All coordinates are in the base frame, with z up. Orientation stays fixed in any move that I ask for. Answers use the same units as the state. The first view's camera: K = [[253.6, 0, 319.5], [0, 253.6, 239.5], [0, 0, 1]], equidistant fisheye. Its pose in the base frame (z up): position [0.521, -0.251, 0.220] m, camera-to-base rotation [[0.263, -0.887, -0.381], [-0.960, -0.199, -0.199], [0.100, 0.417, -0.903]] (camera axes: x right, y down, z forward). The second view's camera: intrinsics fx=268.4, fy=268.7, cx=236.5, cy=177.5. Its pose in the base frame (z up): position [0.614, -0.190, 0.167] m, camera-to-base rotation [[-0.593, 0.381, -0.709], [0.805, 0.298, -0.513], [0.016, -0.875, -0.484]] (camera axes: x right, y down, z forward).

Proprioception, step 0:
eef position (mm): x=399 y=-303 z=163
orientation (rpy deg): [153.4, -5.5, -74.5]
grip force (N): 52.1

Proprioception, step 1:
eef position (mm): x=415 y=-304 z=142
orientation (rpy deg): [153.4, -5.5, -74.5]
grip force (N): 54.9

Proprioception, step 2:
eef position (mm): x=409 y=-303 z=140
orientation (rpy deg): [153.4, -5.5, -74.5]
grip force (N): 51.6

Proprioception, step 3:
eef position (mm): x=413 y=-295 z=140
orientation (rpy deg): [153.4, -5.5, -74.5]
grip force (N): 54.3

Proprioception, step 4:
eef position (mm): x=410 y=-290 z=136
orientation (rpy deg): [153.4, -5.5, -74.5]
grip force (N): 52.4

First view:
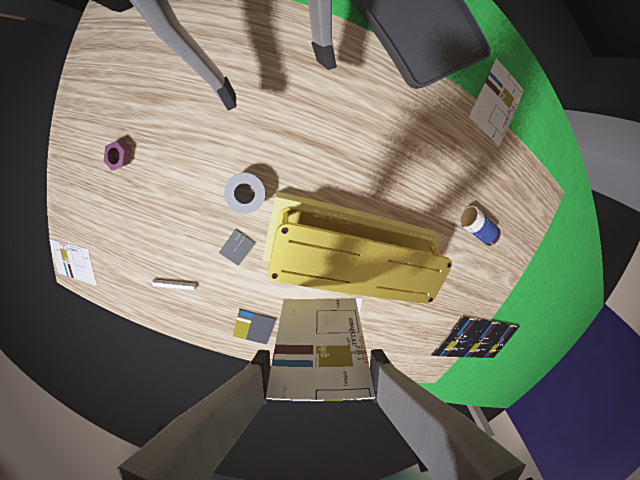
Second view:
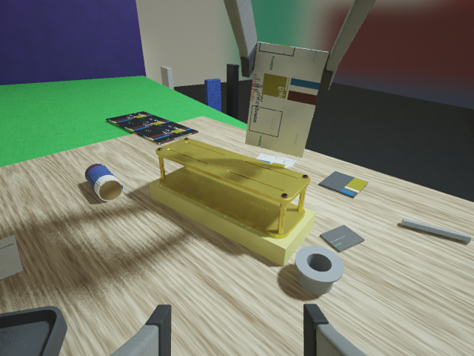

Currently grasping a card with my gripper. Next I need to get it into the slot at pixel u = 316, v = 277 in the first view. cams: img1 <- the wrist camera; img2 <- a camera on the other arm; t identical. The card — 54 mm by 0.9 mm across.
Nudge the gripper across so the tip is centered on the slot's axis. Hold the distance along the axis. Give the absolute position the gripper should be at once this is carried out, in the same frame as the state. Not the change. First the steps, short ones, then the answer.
Now at x=410 y=-290 z=136
Move by x=10 y=4 z=0
x: 410 + 10 = 420
y: -290 + 4 = -286
z: 136 + 0 = 136
Answer: x=420 y=-286 z=136
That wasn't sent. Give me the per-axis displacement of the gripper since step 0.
x=11 y=13 z=-27
